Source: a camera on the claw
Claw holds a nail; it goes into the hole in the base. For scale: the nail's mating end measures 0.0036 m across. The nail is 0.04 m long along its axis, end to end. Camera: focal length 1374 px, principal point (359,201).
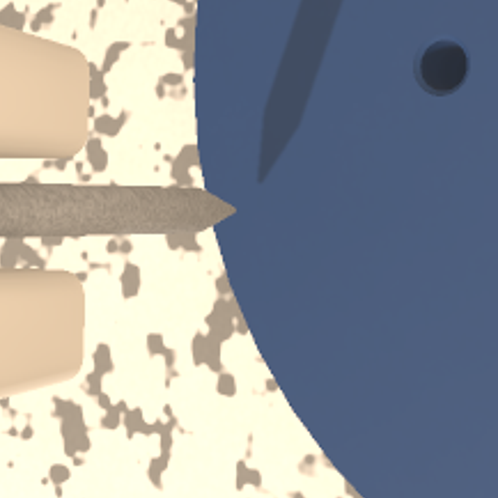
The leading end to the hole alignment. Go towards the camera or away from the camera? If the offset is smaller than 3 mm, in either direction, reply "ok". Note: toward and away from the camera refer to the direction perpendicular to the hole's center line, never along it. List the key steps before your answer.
Leading end at (233,210), hole at (441,64)
Gap along the axis ≈ 2.6 mm
Pushed straight in, it lands at (249,210)
Its miss has a component of 170.8 px away from the camera
Scale that way ≈ 10.84 px/mm
Offset = 170.8 / 10.84 = 15.8 mm
So: Towards
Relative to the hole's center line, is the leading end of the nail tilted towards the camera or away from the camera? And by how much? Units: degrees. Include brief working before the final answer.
Leading end at (233,210)
20 mm back along its center line: (75,210)
If it were straight, that would be at (78,205)
The difference has a component of 2.9 px away from the camera
At about 11.49 px/mm, that's 2.9 / 11.49 = 0.3 mm
Its rear end leans asin(0.3 / 20) = 1° that way, so its leading end points towards the camera
So: Towards, 1°
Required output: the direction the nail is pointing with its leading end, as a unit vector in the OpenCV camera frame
[0.47, 0.01, 0.88]
